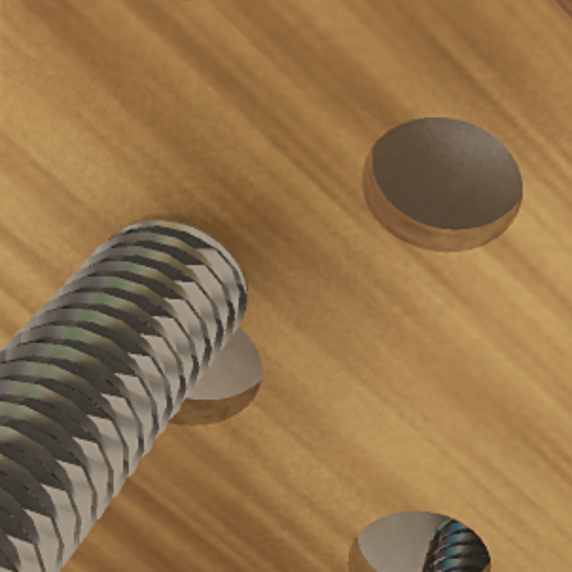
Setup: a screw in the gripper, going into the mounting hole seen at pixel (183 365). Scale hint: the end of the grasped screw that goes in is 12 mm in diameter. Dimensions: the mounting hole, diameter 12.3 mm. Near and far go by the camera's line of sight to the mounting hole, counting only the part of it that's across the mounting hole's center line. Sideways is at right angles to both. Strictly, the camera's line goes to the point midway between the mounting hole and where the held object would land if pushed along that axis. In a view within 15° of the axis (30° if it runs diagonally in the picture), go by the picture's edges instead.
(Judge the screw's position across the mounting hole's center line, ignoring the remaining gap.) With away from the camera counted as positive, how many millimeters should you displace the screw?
9.0 mm
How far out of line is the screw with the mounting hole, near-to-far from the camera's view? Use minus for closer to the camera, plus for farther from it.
-9.0 mm
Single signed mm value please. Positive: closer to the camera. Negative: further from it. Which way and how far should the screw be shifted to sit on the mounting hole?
-9.0
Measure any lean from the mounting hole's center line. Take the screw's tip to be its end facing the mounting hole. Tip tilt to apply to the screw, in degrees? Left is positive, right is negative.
+5.5°
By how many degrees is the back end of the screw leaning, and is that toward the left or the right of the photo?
5.5°, toward the left.
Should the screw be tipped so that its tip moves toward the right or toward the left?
Its tip should move toward the left.
